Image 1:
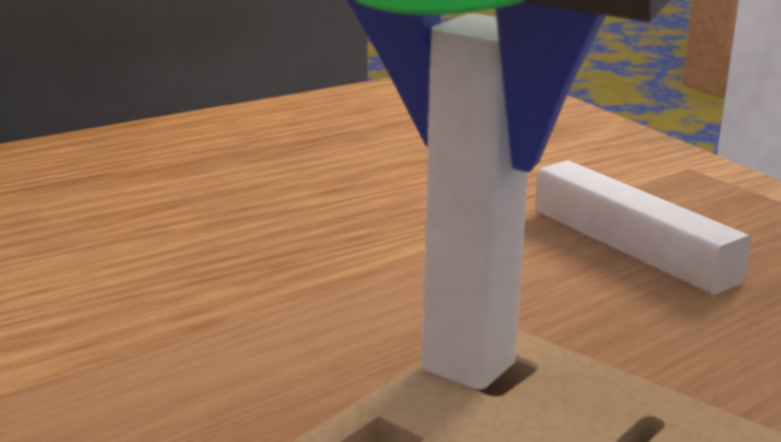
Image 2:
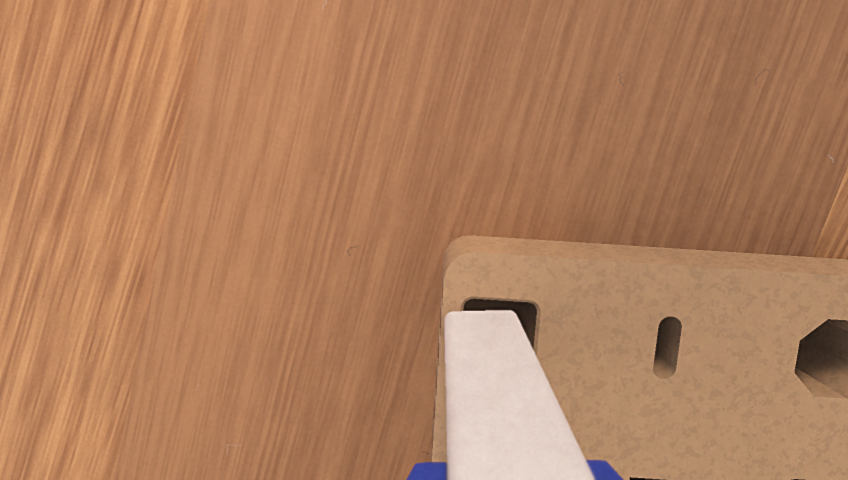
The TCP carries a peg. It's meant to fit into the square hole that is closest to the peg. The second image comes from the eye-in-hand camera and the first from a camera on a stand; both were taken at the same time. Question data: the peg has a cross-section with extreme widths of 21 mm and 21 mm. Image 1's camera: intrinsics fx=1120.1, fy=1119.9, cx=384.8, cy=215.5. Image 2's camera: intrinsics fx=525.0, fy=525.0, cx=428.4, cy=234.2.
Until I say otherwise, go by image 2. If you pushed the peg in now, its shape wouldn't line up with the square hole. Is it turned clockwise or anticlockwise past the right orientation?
It's turned anticlockwise past it.
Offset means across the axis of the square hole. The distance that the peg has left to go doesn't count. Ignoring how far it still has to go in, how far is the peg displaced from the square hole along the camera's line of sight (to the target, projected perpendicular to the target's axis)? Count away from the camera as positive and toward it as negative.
+1.1 mm
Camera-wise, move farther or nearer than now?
Nearer
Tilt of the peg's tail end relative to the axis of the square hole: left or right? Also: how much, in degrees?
0°
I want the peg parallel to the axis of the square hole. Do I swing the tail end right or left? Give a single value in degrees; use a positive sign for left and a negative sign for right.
0
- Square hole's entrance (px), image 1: [487, 368]
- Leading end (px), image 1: [468, 363]
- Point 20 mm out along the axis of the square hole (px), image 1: [491, 306]
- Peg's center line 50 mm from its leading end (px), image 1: [476, 202]
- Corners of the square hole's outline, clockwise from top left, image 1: [435, 370], [478, 341], [539, 366], [496, 397]
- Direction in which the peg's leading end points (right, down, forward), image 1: [-0.01, 0.91, 0.40]
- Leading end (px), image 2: [481, 346]
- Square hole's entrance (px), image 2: [498, 336]
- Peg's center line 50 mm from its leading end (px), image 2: [501, 438]
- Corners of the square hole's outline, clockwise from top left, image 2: [464, 298], [538, 303], [531, 374], [459, 369]
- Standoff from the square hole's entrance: 1.1 mm
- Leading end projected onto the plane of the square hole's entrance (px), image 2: [481, 344]
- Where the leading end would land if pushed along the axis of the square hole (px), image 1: [468, 366]
